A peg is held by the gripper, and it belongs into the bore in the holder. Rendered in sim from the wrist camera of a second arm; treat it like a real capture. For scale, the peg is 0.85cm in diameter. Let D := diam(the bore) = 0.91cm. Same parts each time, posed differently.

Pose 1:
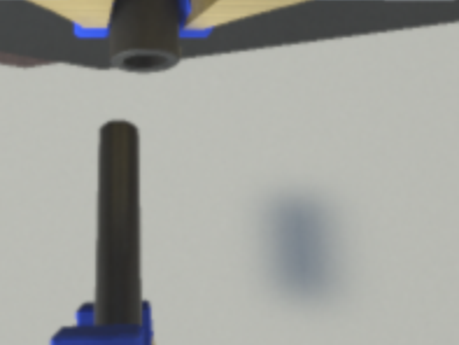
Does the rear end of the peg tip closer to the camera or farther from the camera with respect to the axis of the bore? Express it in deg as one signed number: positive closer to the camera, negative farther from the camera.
11
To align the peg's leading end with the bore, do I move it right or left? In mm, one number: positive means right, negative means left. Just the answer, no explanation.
5.8
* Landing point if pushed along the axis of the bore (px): [118, 72]

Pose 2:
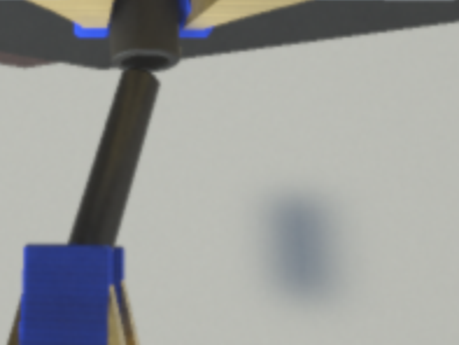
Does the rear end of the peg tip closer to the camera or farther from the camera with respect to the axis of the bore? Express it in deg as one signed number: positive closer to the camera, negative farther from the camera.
8
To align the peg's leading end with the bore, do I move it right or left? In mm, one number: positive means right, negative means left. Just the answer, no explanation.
0.8
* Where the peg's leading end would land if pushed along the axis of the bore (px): [141, 65]

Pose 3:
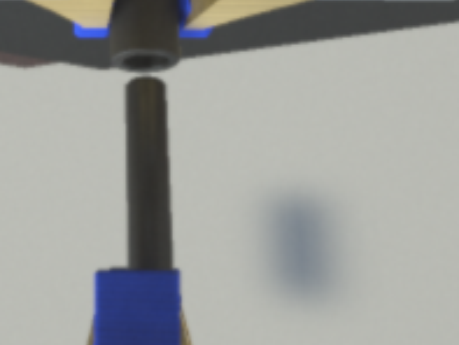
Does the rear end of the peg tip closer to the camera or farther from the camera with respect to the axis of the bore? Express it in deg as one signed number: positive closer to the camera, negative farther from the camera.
0
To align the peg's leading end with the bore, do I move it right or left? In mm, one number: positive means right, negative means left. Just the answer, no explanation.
0.1
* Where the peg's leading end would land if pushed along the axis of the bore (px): [144, 62]

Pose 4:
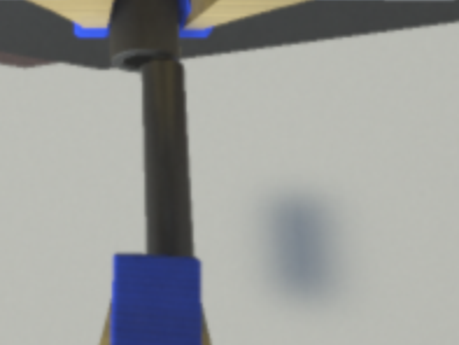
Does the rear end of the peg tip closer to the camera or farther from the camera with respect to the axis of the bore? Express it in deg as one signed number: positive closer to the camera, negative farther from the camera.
0
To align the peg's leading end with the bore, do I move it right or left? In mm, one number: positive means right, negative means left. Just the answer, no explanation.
-3.5
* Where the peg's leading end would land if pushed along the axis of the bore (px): [162, 55]

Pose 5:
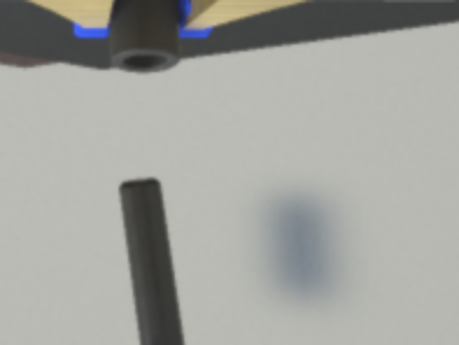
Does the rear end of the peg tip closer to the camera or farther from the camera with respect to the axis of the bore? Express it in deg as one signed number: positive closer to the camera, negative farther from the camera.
-11
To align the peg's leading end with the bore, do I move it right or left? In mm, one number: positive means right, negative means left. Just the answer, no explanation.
1.9
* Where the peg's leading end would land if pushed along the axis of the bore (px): [136, 68]

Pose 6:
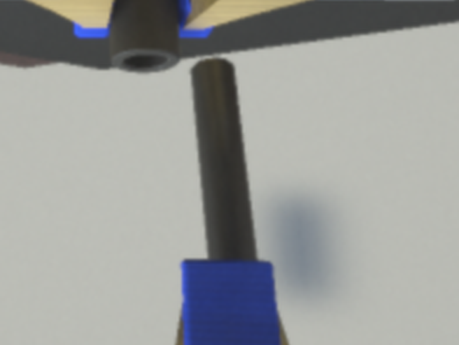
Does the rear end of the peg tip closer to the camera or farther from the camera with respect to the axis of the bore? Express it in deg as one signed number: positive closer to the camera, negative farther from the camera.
0
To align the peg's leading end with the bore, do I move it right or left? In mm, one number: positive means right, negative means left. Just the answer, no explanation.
-13.2
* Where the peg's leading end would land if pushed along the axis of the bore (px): [211, 53]

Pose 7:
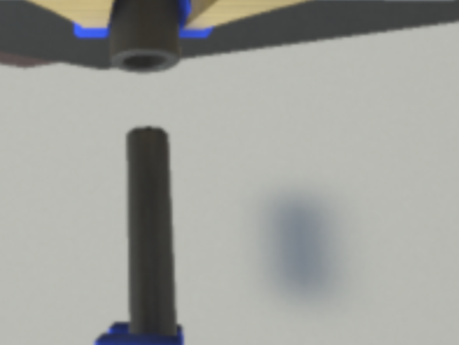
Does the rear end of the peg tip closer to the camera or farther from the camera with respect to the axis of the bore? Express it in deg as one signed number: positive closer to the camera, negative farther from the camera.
0
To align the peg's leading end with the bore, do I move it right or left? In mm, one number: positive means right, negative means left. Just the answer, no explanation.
0.0
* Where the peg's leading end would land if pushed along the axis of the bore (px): [145, 62]

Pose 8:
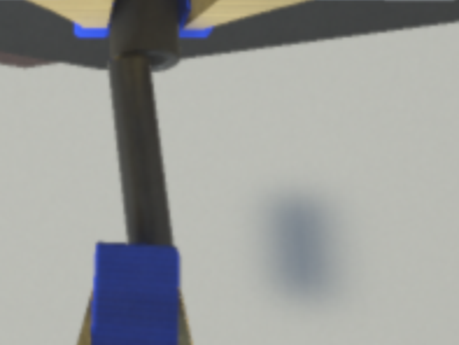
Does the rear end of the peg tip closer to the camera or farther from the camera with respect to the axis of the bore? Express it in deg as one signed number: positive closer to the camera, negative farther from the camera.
-7
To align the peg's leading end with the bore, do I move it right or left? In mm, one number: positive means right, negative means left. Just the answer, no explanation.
3.5
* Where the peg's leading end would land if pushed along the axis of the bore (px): [128, 54]
